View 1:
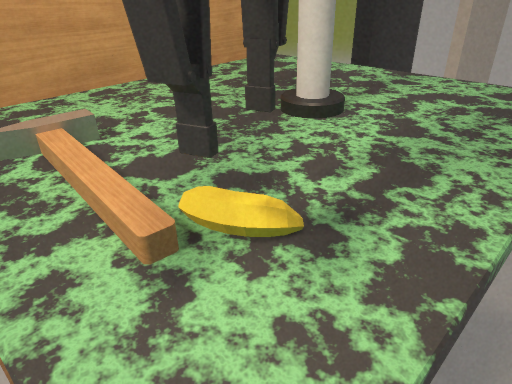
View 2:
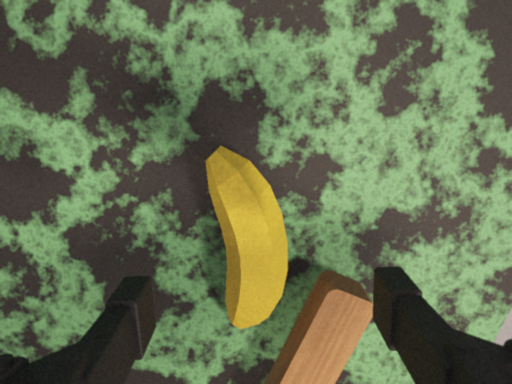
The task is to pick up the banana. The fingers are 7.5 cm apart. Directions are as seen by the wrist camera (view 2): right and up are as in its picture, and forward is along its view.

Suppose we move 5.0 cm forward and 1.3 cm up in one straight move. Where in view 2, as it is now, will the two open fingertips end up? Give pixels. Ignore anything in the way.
(181, 245) and (340, 239)

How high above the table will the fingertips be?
2.8 cm

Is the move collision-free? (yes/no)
yes

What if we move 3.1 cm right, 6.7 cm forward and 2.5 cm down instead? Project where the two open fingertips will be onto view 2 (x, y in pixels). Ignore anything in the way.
(247, 314) and (393, 308)

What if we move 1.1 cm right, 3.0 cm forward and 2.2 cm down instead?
(199, 333) and (378, 326)

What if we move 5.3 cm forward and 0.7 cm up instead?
(183, 256) and (339, 250)

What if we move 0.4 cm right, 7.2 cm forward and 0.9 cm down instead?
(196, 281) and (339, 275)
